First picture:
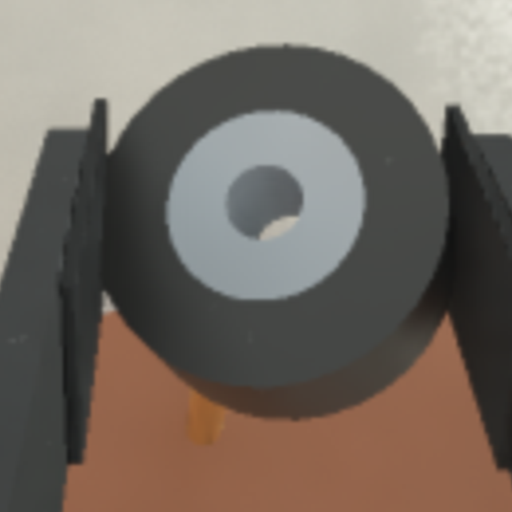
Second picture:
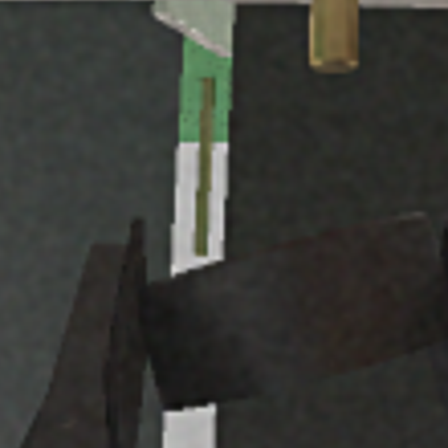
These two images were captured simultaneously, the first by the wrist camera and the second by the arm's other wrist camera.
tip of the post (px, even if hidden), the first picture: (225, 314)
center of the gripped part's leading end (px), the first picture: (290, 251)
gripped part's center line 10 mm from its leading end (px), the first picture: (274, 221)
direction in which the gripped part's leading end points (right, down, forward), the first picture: [0.25, 0.53, 0.81]
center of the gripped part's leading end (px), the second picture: (280, 253)
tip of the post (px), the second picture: (333, 68)
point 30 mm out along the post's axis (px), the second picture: (326, 291)
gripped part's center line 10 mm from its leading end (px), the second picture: (299, 327)
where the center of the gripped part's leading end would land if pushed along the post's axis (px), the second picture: (287, 65)
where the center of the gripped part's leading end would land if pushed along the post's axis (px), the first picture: (270, 318)

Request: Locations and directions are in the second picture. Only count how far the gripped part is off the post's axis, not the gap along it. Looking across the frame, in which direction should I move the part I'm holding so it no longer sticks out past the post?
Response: To the right.

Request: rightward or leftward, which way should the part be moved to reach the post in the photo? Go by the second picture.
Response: rightward

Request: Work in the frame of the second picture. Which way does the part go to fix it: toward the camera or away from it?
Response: Away from the camera, 1 mm.

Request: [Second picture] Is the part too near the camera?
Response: Yes

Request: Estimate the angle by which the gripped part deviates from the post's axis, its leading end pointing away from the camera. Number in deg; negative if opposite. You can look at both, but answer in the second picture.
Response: 0.0

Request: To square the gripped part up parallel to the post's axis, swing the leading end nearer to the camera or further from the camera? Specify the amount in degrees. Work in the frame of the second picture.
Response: 0.0 degrees

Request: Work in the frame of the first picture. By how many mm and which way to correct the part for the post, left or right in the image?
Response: 6 mm left

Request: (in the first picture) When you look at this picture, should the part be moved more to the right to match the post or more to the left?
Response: left
